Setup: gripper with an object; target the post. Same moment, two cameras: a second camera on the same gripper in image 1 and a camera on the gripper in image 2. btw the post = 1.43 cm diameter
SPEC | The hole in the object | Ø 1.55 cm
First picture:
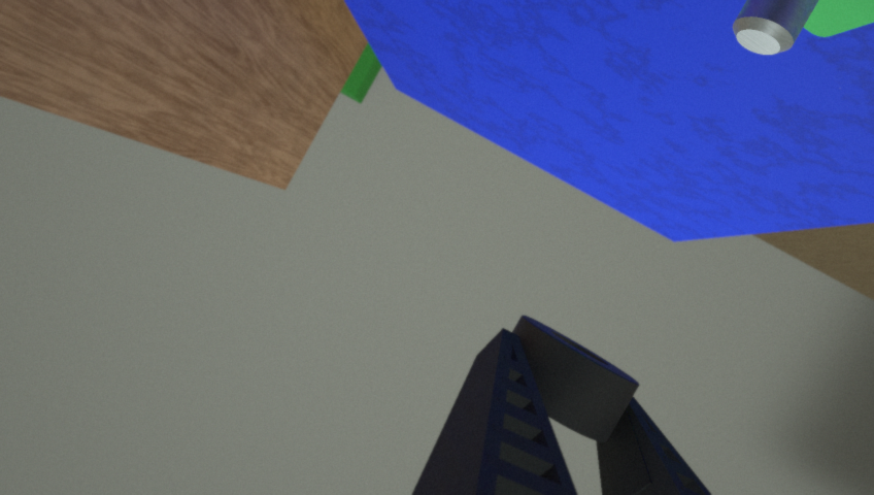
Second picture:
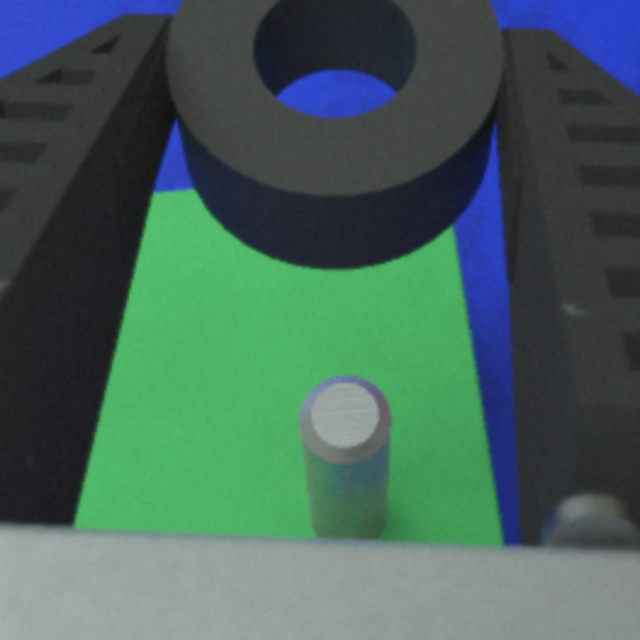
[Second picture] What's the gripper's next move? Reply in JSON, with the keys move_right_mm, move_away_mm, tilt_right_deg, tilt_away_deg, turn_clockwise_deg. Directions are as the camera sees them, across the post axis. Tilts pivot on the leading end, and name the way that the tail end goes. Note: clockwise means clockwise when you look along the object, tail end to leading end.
{"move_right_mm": -0.4, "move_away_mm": 0.3, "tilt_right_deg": 0, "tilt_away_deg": 0, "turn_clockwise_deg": 0}
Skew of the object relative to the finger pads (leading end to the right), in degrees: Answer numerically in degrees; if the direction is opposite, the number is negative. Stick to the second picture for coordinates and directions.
0
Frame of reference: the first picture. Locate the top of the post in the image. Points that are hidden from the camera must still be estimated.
(757,42)
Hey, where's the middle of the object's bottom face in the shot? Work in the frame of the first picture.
(579,347)
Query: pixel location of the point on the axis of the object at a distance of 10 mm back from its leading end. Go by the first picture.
(558,383)
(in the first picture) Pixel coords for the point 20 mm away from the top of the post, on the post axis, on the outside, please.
(715,115)
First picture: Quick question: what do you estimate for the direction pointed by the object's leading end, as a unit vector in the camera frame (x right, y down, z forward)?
[0.49, -0.87, -0.03]
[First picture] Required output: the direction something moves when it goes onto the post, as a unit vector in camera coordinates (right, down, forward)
[0.49, -0.87, -0.03]
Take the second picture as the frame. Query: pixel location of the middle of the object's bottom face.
(337,132)
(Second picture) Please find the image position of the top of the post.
(345,414)
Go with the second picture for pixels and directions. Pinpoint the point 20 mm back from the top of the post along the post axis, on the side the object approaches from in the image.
(343,365)
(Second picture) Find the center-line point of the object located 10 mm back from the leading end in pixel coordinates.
(336,79)
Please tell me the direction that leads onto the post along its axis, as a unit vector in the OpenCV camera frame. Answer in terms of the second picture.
[-0.01, 0.56, 0.83]
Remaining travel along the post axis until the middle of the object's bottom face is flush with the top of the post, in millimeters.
85 mm
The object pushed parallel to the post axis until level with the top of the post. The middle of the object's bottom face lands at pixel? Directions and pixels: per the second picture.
(347,416)
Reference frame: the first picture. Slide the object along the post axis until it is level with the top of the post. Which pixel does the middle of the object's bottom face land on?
(757,41)
